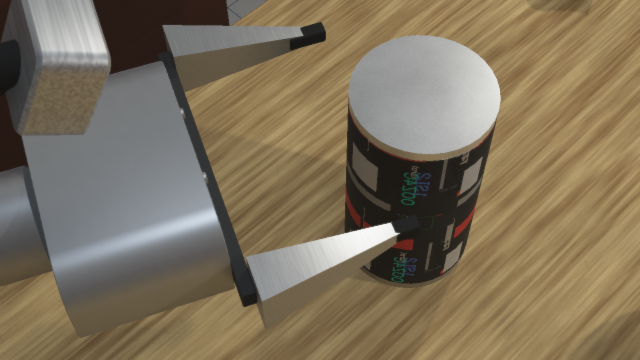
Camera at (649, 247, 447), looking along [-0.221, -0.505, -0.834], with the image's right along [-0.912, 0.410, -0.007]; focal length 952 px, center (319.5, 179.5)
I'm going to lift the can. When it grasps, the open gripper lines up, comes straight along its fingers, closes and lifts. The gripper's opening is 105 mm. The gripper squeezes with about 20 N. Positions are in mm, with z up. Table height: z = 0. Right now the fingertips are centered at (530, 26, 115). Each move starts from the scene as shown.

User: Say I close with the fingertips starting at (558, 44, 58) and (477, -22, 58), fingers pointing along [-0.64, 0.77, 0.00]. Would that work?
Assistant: No

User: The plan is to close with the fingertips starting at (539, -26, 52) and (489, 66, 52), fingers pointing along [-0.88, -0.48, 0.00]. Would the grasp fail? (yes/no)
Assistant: no

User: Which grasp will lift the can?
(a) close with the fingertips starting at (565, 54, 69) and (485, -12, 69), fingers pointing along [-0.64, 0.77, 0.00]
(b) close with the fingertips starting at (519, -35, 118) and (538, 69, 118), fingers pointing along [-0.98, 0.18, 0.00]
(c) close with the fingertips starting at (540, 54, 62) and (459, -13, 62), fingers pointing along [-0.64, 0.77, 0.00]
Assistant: (c)

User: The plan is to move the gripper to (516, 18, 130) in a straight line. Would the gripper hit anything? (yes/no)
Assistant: no

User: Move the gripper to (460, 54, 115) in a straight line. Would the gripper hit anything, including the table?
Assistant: Yes

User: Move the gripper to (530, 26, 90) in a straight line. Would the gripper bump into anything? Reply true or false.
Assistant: false

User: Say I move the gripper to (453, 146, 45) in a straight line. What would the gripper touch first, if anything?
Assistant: The can
